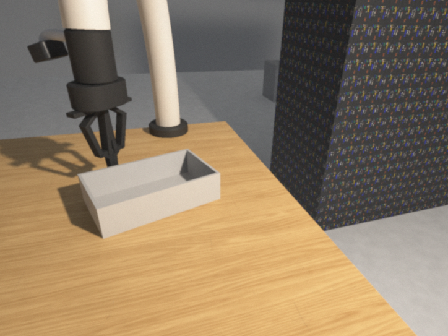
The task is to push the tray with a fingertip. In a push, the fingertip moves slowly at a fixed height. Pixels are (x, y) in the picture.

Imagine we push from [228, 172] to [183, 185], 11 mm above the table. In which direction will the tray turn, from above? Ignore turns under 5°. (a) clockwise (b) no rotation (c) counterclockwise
b

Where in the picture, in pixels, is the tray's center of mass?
[152, 191]

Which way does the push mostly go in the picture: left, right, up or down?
left
